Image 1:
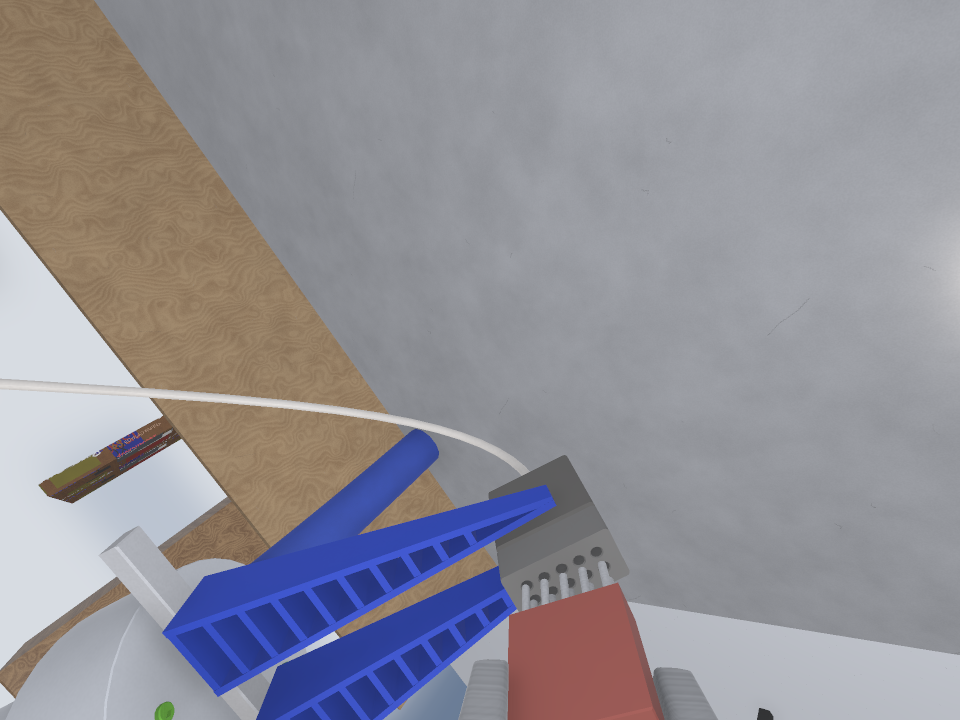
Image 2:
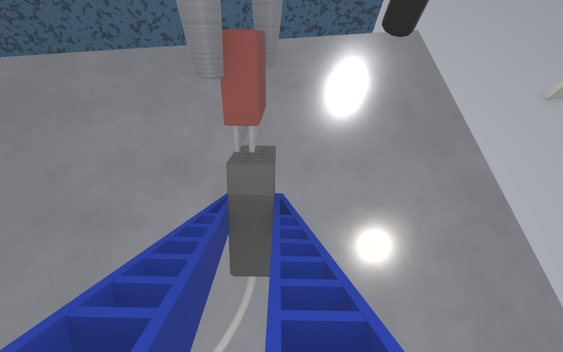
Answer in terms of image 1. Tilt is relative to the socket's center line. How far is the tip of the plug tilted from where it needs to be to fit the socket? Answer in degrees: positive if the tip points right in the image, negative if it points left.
+8.8°
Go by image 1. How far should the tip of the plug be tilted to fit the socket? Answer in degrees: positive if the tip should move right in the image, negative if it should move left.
-8.8°
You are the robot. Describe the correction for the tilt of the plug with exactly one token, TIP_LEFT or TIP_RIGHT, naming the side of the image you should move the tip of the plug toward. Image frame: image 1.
TIP_LEFT
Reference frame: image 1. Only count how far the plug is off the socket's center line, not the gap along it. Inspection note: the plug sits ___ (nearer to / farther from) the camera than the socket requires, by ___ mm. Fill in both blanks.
Nearer to, 2.0 mm
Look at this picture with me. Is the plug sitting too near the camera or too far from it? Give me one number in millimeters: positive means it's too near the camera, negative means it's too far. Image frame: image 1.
+2.0 mm
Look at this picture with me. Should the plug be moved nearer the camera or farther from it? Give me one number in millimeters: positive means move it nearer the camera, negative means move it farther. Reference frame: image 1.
-2.0 mm
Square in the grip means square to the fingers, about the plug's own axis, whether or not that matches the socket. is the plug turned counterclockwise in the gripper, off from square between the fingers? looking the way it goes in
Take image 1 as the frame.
yes
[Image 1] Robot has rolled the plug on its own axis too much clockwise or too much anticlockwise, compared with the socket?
clockwise
